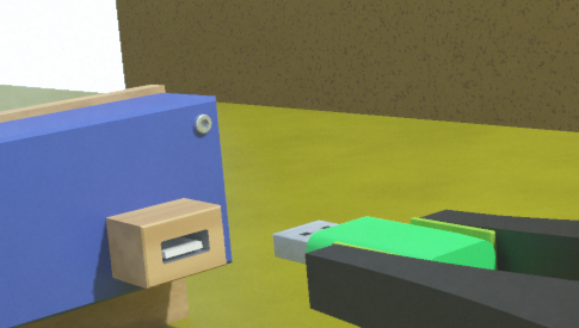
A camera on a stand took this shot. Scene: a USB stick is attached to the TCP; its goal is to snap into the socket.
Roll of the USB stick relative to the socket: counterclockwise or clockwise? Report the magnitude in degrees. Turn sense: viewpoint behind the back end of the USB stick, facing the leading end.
0 degrees
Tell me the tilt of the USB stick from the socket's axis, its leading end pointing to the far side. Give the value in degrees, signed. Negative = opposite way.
-1
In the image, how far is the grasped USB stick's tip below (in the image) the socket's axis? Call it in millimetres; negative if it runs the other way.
-7
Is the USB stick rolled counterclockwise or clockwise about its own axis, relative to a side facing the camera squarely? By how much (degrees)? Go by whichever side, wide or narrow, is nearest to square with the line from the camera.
Counterclockwise, 23 degrees
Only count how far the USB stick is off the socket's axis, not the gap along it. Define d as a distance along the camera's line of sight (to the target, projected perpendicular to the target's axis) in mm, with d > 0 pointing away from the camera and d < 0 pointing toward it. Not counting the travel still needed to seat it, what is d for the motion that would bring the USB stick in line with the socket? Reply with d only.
-1
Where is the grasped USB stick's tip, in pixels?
x=297, y=238
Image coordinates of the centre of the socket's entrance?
x=185, y=246
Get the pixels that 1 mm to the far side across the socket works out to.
3.8
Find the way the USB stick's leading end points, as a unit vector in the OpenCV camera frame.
[-0.58, -0.05, 0.81]
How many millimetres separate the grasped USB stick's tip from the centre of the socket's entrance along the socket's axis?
33 mm
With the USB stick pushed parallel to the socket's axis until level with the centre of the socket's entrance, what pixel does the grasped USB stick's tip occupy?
x=196, y=216
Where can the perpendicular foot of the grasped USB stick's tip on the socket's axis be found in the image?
x=285, y=272
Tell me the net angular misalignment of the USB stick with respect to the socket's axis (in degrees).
1 degree
